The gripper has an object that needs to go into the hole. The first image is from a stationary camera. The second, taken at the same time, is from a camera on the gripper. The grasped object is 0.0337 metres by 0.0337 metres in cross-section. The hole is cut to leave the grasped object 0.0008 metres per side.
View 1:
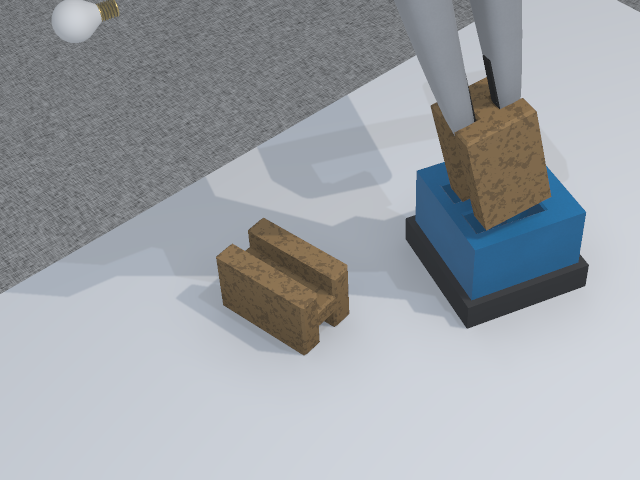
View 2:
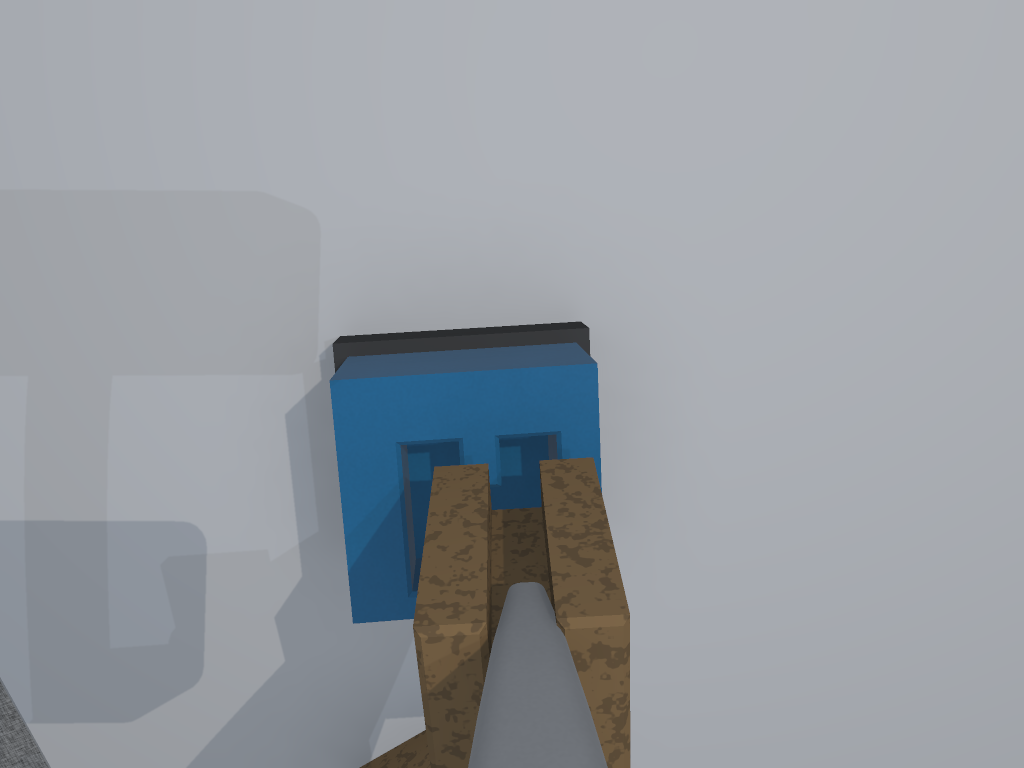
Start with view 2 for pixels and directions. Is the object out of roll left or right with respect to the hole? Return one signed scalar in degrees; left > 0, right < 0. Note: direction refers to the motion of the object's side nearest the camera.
1

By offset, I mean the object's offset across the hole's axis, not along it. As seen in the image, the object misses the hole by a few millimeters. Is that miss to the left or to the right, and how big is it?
To the right, 7.2 mm

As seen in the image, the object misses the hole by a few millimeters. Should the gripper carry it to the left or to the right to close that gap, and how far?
To the left, 7.2 mm

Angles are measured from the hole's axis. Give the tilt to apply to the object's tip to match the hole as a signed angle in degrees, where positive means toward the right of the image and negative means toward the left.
-4°

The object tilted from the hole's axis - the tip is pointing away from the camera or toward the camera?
toward

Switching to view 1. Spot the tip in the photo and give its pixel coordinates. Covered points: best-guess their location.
(500, 194)

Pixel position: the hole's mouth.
(492, 196)

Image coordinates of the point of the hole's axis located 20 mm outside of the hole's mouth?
(495, 164)

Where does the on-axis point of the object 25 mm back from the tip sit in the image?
(492, 155)

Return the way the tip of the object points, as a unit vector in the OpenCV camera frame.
[0.25, 0.66, 0.70]

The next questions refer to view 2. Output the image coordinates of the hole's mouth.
(483, 515)

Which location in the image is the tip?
(517, 526)

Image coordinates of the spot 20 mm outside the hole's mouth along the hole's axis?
(487, 548)

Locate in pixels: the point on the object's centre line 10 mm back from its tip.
(519, 552)

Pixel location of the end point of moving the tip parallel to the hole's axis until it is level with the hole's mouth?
(515, 514)

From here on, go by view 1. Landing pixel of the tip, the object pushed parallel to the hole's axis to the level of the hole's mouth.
(499, 206)
